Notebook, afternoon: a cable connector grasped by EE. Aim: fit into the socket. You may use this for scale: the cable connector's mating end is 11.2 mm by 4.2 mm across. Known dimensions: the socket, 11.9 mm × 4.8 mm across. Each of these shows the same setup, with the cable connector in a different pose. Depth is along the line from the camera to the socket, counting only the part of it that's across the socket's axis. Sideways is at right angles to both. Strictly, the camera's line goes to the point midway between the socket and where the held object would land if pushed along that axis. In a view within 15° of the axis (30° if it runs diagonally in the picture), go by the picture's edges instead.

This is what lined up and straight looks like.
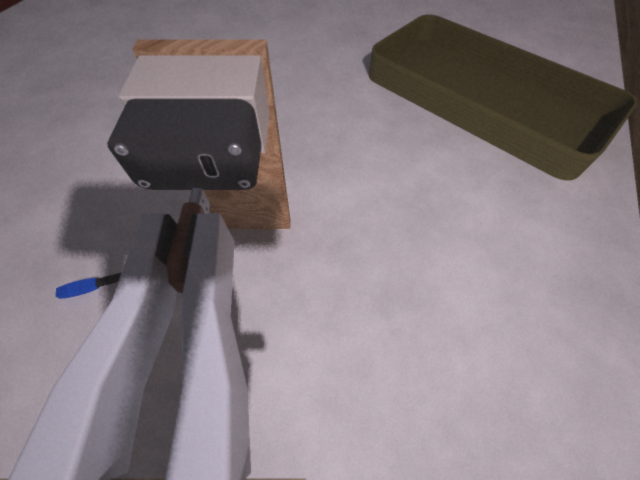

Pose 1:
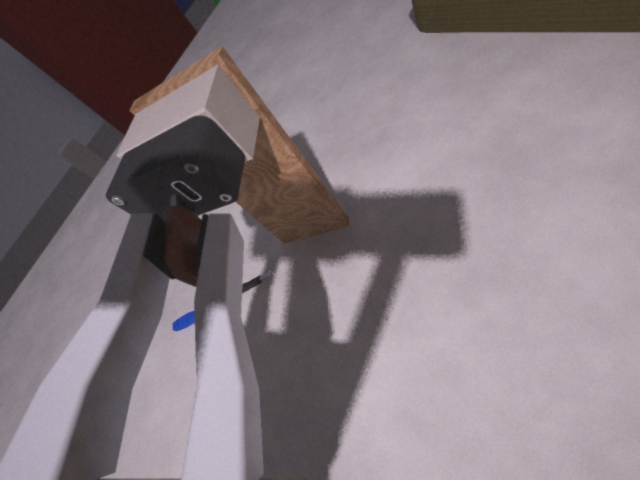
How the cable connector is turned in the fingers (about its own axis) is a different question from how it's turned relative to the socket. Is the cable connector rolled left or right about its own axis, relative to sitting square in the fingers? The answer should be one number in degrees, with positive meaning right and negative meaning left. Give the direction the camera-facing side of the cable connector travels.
-32

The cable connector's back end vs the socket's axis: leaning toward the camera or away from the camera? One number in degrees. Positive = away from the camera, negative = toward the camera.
-18

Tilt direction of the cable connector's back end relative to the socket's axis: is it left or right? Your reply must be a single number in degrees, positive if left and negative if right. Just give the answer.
-12
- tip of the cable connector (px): (183, 203)
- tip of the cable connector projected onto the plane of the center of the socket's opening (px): (189, 185)

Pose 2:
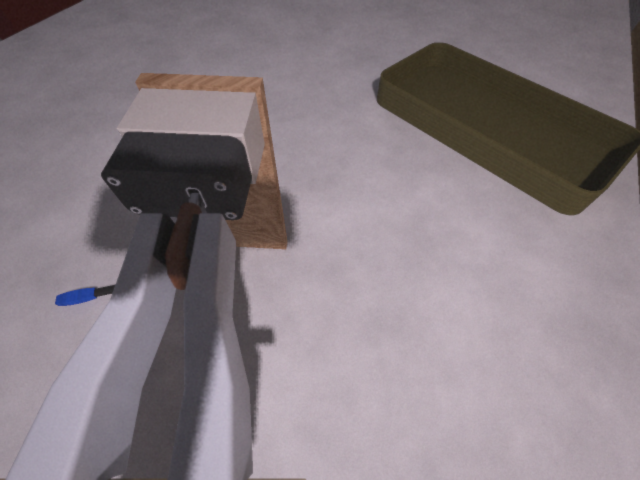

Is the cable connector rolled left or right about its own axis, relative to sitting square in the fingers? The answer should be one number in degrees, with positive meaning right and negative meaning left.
0

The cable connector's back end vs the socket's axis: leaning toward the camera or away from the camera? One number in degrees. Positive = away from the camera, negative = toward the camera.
-14

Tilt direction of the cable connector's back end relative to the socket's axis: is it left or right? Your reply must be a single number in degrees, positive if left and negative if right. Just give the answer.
-2
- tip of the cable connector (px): (198, 204)
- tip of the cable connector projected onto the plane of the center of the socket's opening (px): (204, 187)

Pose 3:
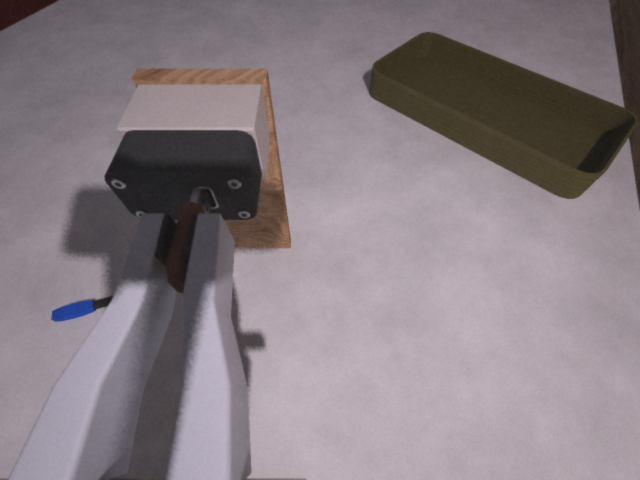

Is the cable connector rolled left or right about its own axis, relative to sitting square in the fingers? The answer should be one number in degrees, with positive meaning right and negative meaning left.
-2

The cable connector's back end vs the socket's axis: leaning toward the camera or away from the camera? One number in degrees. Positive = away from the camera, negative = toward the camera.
0

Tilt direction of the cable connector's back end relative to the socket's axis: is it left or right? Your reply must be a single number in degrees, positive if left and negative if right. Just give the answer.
0
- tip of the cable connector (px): (201, 197)
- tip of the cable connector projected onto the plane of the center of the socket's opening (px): (203, 191)

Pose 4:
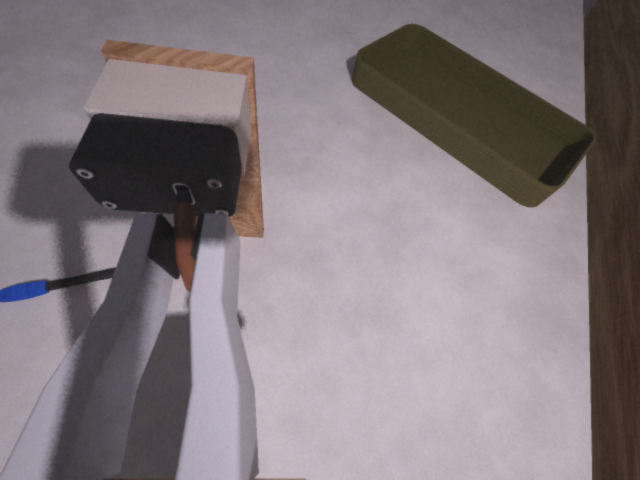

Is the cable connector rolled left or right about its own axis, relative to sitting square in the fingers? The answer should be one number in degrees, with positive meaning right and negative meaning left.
9

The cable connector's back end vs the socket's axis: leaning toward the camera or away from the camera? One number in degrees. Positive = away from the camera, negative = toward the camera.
-13

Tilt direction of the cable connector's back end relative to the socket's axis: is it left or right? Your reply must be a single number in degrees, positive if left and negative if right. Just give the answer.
-12
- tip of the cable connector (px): (184, 199)
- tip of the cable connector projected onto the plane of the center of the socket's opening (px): (184, 197)

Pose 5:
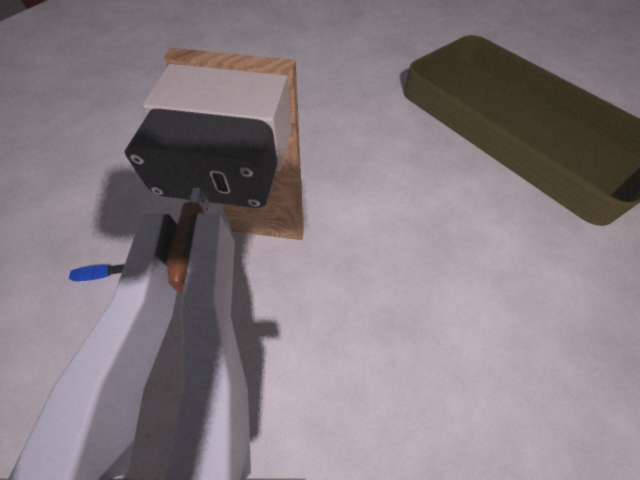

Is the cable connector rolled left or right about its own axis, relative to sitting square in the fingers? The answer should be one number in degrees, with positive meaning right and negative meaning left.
0

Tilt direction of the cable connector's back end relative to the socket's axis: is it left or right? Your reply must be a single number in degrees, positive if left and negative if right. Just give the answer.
-7
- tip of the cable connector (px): (201, 196)
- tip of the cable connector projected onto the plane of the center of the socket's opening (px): (210, 175)

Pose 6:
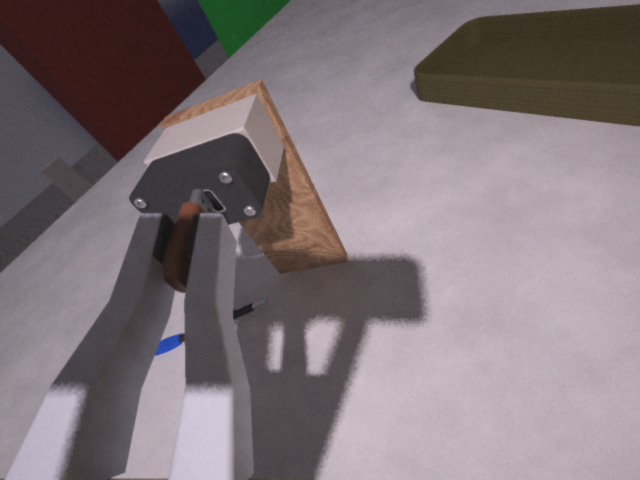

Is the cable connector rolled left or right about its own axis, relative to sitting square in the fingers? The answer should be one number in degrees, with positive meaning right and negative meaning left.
-10

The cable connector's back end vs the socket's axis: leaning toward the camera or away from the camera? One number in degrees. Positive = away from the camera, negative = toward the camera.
4

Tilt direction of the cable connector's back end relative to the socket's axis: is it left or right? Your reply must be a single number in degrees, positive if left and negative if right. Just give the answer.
-4
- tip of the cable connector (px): (203, 198)
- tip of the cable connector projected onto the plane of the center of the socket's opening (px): (209, 185)

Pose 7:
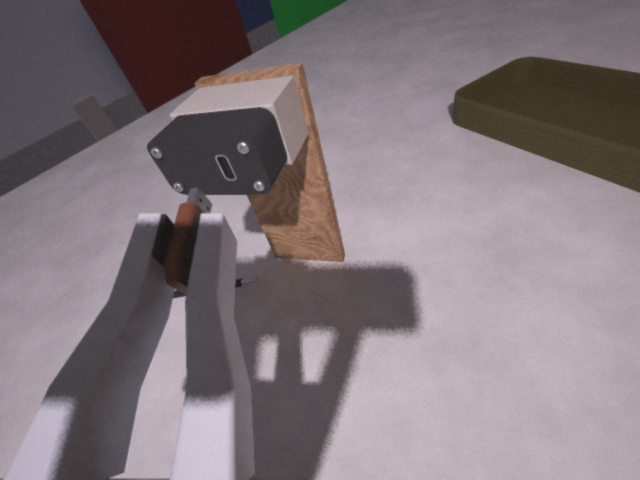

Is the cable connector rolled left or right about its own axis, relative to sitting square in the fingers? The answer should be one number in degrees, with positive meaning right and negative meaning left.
-14

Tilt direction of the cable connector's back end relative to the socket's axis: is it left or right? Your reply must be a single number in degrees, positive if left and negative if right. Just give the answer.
-17
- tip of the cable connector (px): (201, 196)
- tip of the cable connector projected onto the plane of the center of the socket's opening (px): (225, 164)
